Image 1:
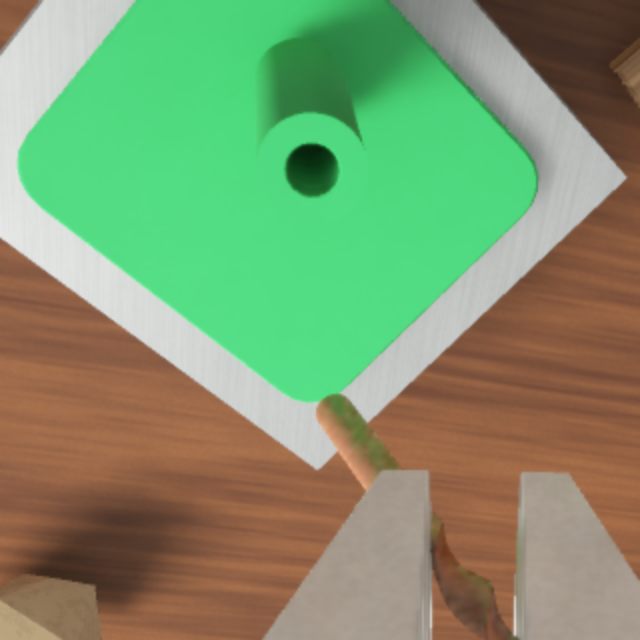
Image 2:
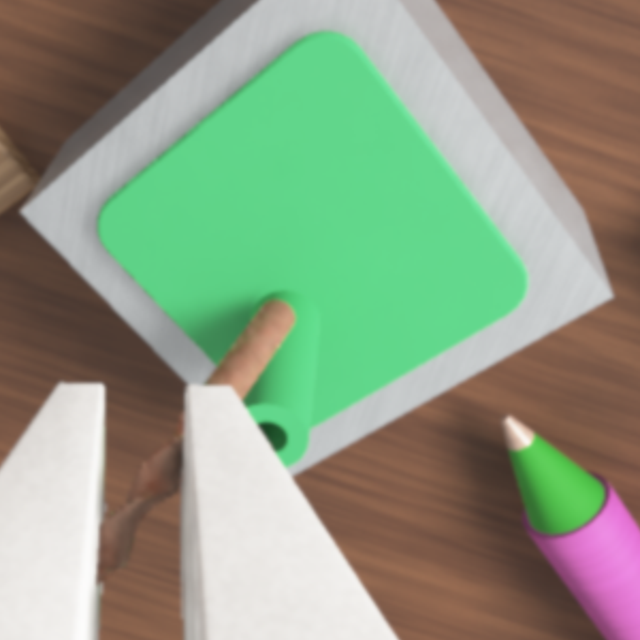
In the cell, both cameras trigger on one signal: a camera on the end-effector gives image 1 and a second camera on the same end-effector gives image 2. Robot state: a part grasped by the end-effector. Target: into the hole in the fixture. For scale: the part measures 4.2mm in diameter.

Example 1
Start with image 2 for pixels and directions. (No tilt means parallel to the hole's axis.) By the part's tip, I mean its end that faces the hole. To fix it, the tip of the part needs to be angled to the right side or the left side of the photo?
It needs to be angled to the left side.
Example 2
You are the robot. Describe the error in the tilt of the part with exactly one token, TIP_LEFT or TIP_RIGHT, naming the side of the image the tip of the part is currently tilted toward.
TIP_RIGHT
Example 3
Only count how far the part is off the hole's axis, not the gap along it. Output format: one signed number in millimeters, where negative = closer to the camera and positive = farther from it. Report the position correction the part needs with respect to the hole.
23.9
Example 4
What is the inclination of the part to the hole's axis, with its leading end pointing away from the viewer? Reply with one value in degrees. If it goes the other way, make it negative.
-2
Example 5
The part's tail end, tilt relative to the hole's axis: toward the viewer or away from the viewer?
away
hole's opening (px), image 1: [312, 170]
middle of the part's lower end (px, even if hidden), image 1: [332, 409]
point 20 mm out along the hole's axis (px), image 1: [324, 245]
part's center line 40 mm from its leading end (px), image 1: [489, 622]
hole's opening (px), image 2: [267, 438]
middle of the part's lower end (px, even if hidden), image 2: [279, 314]
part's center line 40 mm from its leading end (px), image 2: [126, 523]
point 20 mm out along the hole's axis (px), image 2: [252, 535]
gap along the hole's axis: 7.2 mm
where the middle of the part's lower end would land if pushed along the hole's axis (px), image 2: [283, 284]
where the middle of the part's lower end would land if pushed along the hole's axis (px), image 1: [328, 378]
